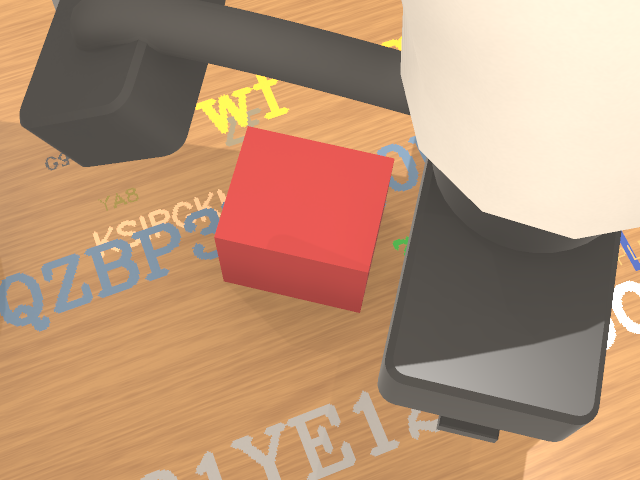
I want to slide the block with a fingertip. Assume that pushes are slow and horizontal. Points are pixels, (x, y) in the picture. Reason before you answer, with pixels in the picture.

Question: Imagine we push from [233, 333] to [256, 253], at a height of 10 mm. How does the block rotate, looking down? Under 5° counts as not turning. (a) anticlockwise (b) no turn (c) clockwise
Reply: Center of mass: [305, 222]
Looking along the push, its line passes 16 mm left of the center of mass.
Pushing on the left turns it clockwise.
Answer: c
